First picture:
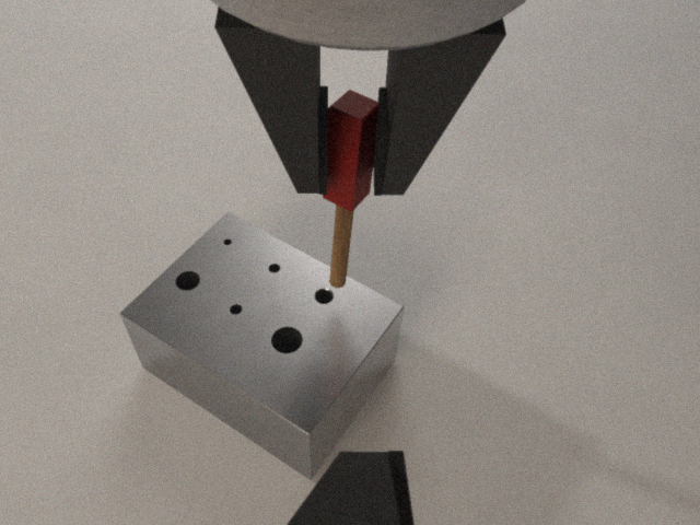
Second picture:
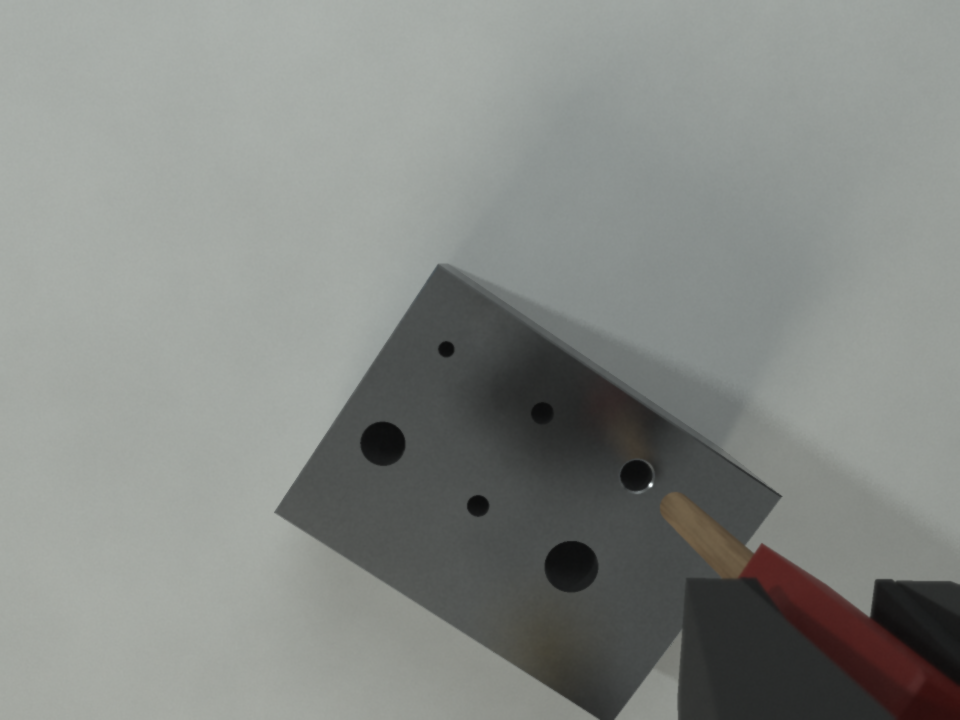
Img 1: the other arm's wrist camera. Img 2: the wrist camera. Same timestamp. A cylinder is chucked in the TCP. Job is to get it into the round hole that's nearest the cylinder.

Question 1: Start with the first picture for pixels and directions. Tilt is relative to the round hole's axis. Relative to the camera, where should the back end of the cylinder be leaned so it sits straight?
Toward the camera
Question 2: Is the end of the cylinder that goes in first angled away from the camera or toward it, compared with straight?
toward
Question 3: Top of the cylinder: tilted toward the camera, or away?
Away
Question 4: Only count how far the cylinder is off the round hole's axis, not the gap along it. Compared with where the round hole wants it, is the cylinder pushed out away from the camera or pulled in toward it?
Pulled in
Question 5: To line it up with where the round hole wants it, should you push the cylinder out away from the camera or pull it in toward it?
Push out
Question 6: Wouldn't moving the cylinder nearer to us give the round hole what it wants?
No
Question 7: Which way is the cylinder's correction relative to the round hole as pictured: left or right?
Left
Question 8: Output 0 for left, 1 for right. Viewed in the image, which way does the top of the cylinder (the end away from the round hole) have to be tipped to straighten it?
0
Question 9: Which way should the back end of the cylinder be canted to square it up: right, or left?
It should be canted left.
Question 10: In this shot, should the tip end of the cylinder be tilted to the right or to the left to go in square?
It should be tilted to the right.
